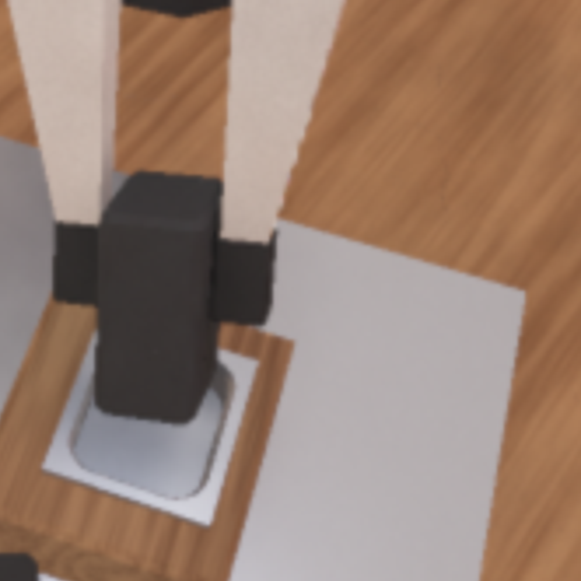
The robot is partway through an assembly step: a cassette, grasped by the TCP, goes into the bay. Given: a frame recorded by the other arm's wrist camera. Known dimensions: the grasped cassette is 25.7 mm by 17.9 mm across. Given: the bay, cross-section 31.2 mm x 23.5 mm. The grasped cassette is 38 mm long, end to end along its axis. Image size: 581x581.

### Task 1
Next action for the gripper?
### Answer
Tilt the cassette's back end 12° to the right and 26° nearer to the camera, pivoting on its leading end. Then push it straight in.

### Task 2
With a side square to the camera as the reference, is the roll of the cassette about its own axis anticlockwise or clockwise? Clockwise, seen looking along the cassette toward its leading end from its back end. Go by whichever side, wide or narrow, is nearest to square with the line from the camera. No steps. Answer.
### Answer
clockwise
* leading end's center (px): [156, 391]
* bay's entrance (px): [153, 413]
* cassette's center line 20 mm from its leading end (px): [161, 289]
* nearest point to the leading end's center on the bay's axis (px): [159, 392]
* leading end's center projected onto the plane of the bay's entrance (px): [150, 412]
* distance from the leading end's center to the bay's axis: 0.5 mm
